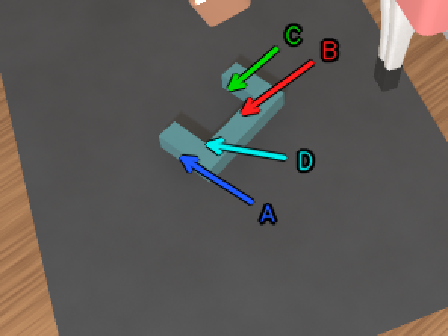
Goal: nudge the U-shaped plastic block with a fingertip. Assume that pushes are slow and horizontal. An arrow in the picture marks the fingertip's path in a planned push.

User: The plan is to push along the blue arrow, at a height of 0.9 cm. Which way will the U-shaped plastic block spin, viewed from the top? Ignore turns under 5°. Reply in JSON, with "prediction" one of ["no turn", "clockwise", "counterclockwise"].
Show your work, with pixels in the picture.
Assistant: The push goes from (251, 201) to (183, 158).
In the picture, it goes mostly left.
The center of mass is at (229, 123).
The push's line passes below the center of mass.
Pushing left, below the center of mass, turns it clockwise.
Answer: {"prediction": "clockwise"}
